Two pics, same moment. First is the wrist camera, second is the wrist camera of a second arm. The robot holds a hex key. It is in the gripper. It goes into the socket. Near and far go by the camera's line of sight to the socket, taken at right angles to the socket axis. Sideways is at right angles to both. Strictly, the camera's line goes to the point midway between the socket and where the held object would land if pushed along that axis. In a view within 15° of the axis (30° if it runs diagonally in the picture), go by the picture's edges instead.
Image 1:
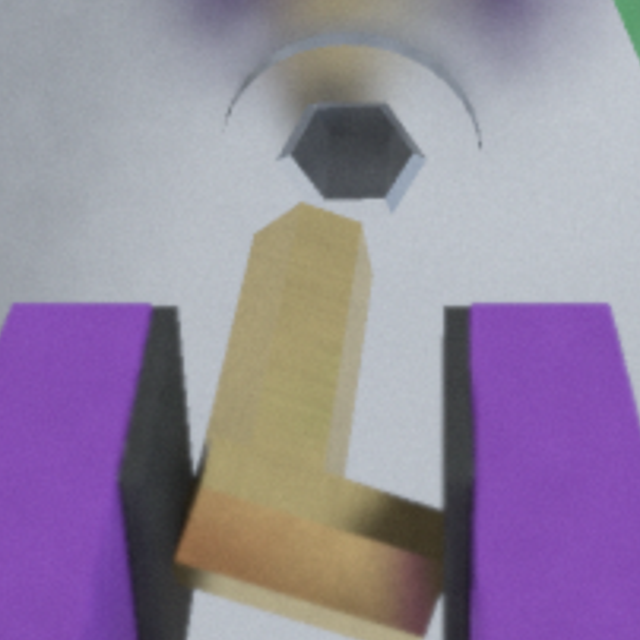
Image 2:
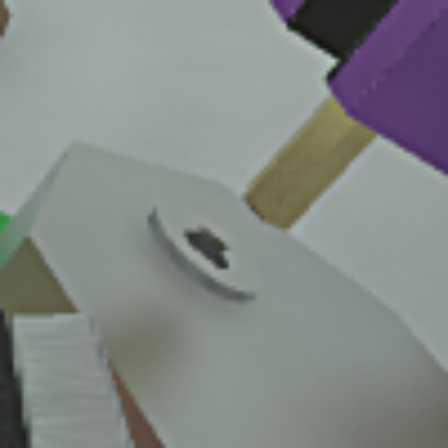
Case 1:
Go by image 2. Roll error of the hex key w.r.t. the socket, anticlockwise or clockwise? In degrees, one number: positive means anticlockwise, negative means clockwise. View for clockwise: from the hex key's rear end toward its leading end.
-23
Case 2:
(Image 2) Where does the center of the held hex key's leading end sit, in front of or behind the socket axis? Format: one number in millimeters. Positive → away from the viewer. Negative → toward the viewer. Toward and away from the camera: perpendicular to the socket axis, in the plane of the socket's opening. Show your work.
Image 2: leading end at x=264, y=211, socket at x=209, y=245
Image 1: leading end at x=314, y=250, socket at x=351, y=160
Let g be the gap along the axis, d the offset away from image 2's camera, and s the offset to the right in image 2
s ≈ 2.7 mm
In image 2 it looks 9.2 mm out along the axis: 0.94 g + 0.34 d = 9.2
In image 1 it looks -2.0 mm across the axis (right is positive): 0.89 d - 0.45 s = -2.0
Solving: g = 10.1 mm, d = -0.9 mm
=> -0.9
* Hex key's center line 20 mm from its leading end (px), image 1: x=282, y=418
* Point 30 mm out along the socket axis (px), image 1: x=326, y=396
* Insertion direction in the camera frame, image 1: [0.02, -0.57, 0.82]
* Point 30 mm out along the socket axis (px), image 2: x=339, y=97
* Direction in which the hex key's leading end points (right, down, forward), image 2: [-0.55, 0.71, 0.45]
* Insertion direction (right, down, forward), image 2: [-0.55, 0.72, 0.42]
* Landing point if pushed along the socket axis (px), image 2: x=221, y=258
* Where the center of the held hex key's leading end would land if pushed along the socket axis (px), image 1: x=323, y=179
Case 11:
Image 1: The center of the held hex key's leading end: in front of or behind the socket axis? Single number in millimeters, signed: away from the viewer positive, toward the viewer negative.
2.1
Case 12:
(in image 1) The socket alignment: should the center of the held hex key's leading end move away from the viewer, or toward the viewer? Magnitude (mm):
2.1 mm toward
